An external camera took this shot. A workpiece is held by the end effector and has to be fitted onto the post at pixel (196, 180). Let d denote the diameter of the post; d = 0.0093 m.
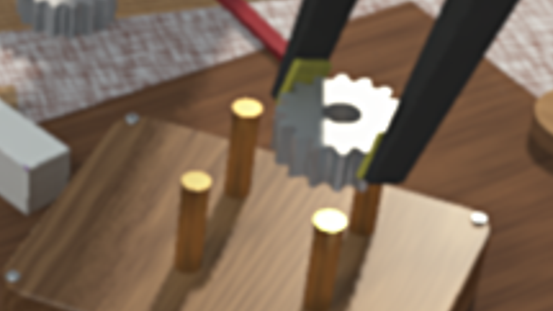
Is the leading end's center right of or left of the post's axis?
Right
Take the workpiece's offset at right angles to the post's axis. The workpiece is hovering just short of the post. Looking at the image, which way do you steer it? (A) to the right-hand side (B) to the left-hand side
B
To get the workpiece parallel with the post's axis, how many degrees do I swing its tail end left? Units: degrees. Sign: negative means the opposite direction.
0
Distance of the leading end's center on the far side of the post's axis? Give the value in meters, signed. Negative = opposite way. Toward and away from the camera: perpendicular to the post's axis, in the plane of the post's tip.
-0.0059
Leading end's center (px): (336, 152)
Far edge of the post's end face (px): (197, 172)
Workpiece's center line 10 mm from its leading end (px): (340, 125)
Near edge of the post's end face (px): (194, 189)
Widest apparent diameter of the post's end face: 29 px
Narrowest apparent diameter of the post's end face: 18 px
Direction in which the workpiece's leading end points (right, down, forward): [0.01, 0.72, 0.69]
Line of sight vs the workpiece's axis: 54°
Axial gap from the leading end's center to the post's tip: 0.0213 m
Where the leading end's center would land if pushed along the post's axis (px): (327, 207)
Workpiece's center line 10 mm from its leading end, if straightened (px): (340, 125)
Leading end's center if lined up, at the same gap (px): (202, 126)
